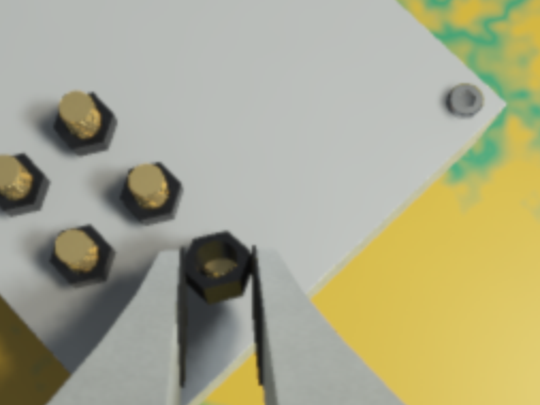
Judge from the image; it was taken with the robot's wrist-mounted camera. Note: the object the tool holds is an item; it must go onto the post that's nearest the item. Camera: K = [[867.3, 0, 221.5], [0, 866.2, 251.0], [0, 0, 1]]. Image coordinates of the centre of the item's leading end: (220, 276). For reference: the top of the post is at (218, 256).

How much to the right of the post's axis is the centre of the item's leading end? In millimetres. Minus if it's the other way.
0
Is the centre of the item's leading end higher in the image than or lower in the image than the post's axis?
lower
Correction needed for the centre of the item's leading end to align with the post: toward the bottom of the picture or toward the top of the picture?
up
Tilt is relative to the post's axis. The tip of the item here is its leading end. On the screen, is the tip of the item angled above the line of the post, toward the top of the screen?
No
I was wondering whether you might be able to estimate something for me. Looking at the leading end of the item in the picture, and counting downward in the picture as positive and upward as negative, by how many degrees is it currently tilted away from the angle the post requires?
+22.6°
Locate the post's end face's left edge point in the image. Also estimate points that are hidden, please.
(201, 256)
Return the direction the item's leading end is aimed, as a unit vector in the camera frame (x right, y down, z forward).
[0.14, 0.55, 0.82]
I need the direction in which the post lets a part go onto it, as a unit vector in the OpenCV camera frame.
[0.03, 0.19, 0.98]
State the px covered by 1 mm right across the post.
6.1
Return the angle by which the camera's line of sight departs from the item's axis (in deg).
33.0 degrees
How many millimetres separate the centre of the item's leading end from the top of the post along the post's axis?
Can't tell exactly from nearly end-on: probably 0 to 13 mm. A look from the side would help.
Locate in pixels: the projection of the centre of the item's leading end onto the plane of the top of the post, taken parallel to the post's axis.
(221, 279)
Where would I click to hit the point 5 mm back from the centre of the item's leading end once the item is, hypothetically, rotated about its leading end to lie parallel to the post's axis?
(219, 271)
